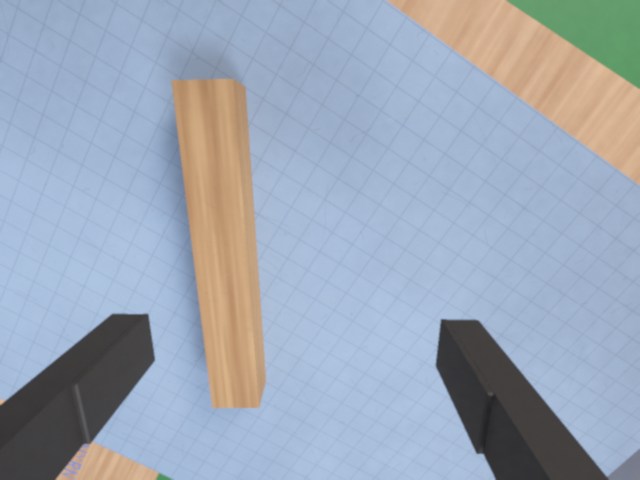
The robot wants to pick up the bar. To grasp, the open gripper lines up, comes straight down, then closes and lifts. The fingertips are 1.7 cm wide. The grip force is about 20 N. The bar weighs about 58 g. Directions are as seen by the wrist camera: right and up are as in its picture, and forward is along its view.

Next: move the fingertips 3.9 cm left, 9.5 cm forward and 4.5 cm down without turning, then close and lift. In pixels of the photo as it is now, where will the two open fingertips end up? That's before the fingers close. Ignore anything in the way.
(163, 369) and (315, 372)

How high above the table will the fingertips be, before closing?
0.6 cm

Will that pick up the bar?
Yes.

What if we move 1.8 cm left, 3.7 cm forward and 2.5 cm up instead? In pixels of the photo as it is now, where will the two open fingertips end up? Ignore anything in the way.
(152, 253) and (365, 256)

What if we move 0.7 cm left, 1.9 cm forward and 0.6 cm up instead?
(157, 306) and (400, 310)
